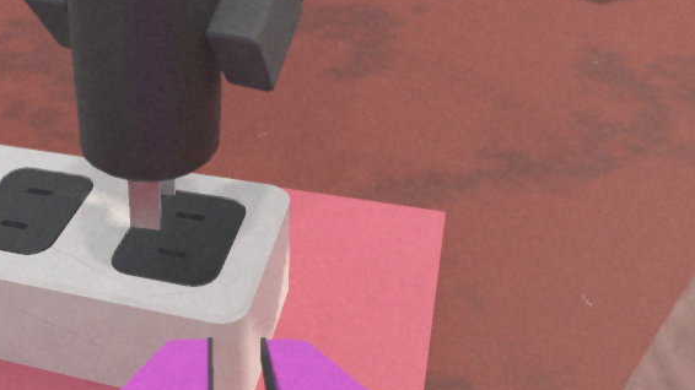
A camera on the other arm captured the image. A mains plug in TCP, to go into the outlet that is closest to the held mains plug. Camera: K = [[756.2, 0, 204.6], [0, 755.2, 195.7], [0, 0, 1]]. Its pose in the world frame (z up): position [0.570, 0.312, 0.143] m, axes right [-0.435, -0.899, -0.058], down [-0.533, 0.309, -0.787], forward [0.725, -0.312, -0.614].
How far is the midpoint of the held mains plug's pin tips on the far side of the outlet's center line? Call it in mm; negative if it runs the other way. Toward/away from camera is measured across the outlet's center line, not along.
-1.7
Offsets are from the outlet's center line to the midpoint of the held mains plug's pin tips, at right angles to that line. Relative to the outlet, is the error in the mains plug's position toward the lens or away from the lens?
Toward the lens
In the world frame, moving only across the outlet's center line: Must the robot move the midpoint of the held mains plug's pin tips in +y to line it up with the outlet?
No
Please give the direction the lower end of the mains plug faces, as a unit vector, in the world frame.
[-0.01, 0.09, -1.00]
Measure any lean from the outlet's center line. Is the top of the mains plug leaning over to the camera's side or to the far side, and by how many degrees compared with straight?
To the far side, 2 degrees.
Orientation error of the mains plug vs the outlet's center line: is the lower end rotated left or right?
Left
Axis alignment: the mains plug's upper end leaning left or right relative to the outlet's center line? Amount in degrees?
Right, 4°
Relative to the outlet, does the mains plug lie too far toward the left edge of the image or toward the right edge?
It lies too far toward the left edge.
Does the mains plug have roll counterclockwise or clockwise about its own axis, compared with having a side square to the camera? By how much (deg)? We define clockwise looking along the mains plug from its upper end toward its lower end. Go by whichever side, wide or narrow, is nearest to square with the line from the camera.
Clockwise, 16°
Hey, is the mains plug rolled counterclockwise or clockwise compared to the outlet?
Counterclockwise
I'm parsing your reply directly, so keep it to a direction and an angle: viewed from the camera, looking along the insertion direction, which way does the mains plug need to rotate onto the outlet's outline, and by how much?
clockwise 7°
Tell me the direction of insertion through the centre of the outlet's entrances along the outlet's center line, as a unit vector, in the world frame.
[0.00, 0.00, -1.00]
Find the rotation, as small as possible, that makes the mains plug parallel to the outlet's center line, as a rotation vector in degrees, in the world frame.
[-5, -1, 0]
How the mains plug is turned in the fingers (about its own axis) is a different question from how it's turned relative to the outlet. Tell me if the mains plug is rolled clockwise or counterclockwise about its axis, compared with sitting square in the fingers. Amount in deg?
Counterclockwise, 13°
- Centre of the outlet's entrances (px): (180, 234)
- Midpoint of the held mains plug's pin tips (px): (153, 209)
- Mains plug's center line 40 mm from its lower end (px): (148, 33)
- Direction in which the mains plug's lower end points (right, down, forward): [-0.01, 0.82, 0.57]
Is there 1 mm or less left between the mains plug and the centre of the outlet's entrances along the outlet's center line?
No
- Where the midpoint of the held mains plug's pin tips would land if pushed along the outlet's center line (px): (157, 241)
